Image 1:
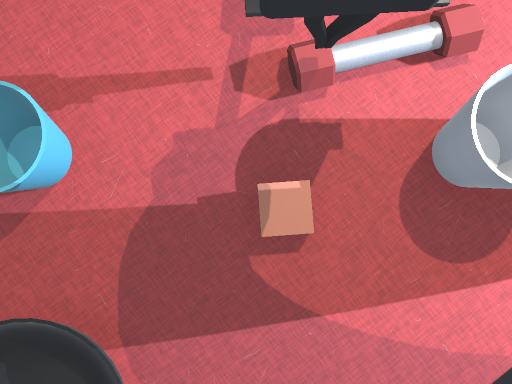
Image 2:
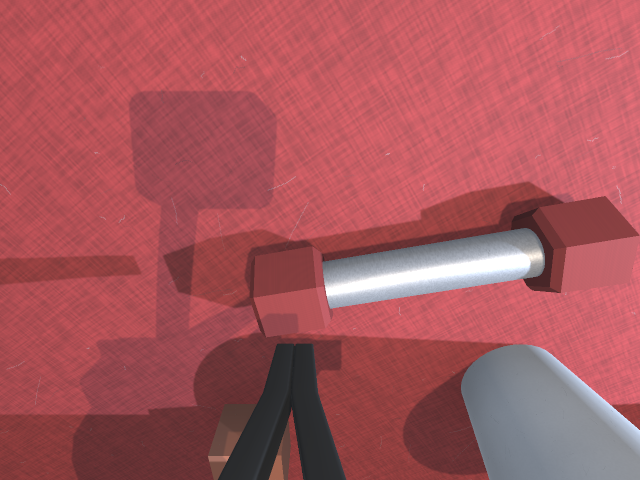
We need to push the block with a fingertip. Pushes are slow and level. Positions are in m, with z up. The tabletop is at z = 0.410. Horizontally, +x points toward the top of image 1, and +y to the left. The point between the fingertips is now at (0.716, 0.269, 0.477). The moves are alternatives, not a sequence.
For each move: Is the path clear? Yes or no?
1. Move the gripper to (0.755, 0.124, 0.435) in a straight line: No
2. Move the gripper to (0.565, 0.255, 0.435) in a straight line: Yes
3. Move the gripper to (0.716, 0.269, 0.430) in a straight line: No
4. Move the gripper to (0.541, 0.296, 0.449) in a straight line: Yes
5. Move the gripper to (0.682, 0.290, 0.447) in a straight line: Yes
